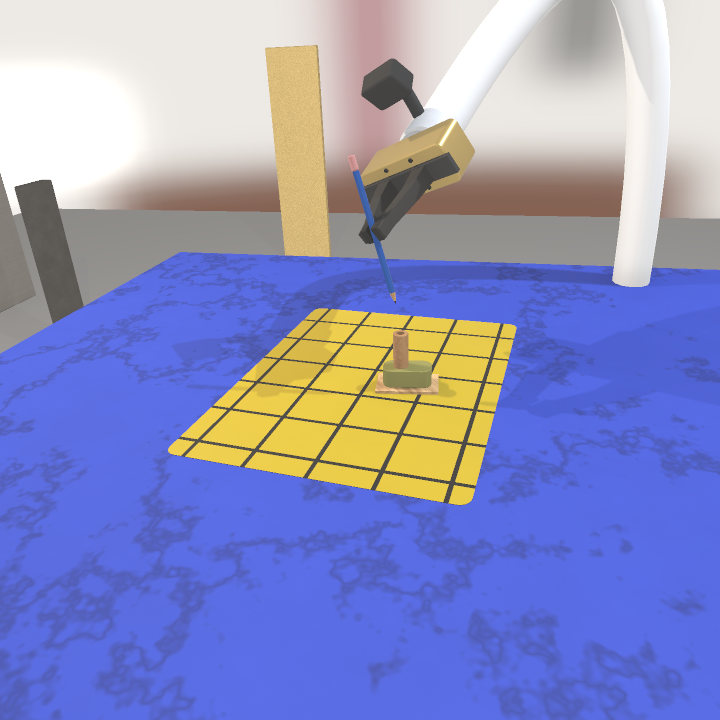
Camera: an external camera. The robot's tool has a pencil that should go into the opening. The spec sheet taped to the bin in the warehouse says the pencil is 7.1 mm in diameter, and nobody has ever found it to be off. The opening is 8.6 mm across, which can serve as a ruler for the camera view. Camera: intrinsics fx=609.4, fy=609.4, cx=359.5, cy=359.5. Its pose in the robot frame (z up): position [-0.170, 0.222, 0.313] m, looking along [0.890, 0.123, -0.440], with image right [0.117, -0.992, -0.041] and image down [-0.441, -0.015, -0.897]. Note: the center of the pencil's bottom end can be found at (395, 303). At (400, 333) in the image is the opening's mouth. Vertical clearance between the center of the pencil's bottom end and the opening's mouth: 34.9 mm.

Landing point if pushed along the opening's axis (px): (396, 335)

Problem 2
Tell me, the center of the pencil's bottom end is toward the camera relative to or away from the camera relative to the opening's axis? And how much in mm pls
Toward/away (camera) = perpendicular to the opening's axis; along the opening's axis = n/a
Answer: Hard to tell from this view: somewhere between 8.0 mm toward and 3.0 mm away. I'd look again from closer, or from another side.

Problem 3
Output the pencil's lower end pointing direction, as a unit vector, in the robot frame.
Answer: [-0.21, -0.29, -0.93]

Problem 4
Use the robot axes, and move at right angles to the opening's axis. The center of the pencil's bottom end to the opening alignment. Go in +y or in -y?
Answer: -y

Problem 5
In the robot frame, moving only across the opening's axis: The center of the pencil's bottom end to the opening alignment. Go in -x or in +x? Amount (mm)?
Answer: Hard to tell from this view: probably between 1.0 mm +x and 13.0 mm +x. A closer look or another angle would help.

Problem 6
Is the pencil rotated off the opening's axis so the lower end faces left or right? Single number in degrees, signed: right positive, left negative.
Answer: 15.9

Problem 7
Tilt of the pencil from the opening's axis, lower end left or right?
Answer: Right

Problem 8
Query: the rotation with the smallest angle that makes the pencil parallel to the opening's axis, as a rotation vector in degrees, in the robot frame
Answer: [17, -12, 0]

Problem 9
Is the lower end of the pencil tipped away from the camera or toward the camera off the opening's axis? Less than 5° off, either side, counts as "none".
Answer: Toward
